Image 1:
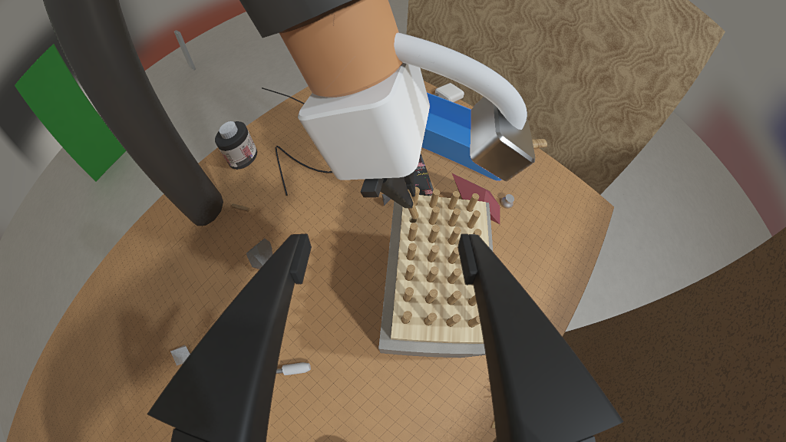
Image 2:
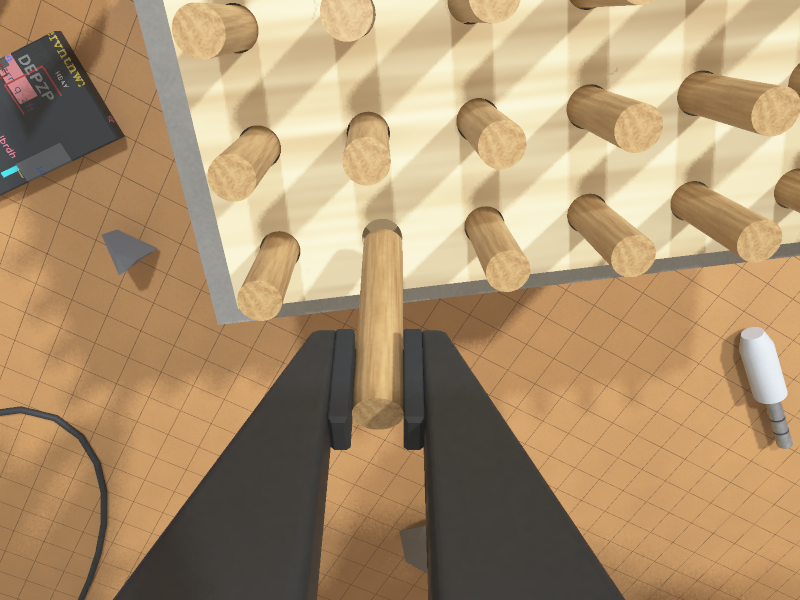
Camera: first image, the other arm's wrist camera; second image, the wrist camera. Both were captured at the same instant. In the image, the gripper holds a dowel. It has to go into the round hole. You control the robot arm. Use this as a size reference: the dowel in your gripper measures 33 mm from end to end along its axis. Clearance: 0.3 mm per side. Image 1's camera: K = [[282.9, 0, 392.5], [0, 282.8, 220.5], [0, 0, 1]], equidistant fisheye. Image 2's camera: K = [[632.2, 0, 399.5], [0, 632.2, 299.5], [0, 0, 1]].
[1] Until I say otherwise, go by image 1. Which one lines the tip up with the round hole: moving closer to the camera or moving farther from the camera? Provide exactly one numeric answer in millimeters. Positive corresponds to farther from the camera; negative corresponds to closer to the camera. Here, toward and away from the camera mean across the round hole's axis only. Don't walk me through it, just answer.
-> 0.1
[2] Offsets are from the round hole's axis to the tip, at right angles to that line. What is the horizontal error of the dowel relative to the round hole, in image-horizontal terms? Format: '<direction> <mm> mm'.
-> right 1.4 mm
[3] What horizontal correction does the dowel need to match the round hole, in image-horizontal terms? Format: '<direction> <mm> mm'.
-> left 1.4 mm
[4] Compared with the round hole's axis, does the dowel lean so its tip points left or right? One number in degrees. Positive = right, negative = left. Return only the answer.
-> 19
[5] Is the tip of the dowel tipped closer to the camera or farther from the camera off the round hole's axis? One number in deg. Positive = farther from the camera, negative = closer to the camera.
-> -2
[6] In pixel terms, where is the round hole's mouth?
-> [412, 219]
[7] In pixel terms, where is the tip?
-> [415, 216]
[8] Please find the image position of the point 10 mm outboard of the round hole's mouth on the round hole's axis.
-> [413, 214]
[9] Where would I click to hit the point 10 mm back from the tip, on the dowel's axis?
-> [412, 209]
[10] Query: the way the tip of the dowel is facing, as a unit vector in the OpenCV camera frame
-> [0.28, 0.54, 0.79]
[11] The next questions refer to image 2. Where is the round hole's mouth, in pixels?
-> [382, 238]
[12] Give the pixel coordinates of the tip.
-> [383, 244]
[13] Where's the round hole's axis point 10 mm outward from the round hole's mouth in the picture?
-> [382, 258]
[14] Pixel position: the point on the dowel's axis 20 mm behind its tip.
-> [380, 336]
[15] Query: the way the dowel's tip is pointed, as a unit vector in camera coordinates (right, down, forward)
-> [0.00, -0.68, 0.73]
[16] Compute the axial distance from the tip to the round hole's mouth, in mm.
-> 7.3
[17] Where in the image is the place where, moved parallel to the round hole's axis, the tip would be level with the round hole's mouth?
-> [382, 230]
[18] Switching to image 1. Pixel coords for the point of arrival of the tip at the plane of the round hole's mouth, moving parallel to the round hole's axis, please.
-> [414, 220]
